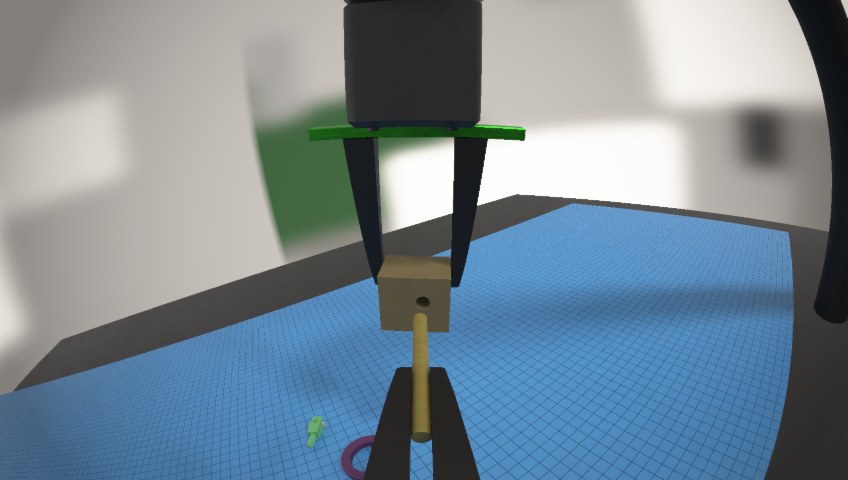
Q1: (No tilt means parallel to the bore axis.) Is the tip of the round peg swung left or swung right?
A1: It's swung left.
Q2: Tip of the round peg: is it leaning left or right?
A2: Left.
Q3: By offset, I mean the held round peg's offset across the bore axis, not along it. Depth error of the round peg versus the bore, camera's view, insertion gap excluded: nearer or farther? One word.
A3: nearer
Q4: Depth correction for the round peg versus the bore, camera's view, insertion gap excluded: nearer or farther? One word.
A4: farther
